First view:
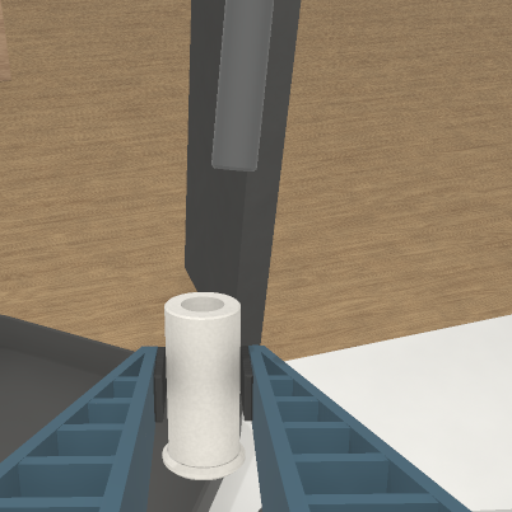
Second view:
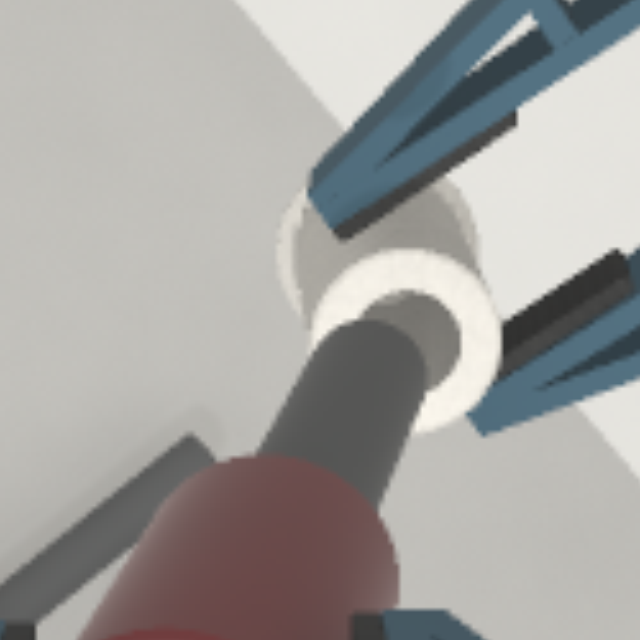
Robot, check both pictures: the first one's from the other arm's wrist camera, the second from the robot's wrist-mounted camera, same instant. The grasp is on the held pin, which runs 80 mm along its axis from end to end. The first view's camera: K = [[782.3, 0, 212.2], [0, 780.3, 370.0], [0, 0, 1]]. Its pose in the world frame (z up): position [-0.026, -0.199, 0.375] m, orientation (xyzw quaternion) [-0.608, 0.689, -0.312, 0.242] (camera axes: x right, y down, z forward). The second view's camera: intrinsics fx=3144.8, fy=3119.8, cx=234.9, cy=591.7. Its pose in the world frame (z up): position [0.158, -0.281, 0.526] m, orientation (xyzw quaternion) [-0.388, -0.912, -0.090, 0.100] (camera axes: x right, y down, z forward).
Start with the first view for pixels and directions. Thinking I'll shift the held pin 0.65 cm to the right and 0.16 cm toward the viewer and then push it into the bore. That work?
No. That move goes the wrong way. Swing the held pin's tail end 5.2° to the left and 9.5° toward the viewer, pivoting on its tip. Move the held pin 0.65 cm to the left and 0.16 cm toward the viewer. Then guide it straight in.
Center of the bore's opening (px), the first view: (202, 304)
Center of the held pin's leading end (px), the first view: (233, 169)
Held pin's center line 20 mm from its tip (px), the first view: (243, 63)
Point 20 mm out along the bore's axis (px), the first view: (201, 211)
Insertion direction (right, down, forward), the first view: [0.00, 0.90, 0.43]
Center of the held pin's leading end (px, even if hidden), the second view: (368, 375)
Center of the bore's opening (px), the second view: (406, 343)
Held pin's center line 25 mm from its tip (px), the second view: (322, 470)
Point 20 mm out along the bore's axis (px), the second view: (425, 403)
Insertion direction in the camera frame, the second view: [-0.02, -0.31, 0.95]
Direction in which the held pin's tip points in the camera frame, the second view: [0.17, -0.33, 0.93]
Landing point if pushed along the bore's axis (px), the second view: (348, 294)
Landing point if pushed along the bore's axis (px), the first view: (232, 301)
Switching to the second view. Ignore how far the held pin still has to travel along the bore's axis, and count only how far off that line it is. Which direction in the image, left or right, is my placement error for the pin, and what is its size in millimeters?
Left, 5.0 mm
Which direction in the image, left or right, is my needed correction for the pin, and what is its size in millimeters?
Right, 5.0 mm
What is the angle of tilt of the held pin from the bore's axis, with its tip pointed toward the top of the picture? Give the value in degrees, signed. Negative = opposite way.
1.1
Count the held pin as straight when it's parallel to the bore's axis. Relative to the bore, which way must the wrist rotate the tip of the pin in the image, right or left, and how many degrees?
Left, 10.8 degrees
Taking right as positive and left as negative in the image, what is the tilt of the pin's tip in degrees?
10.8°
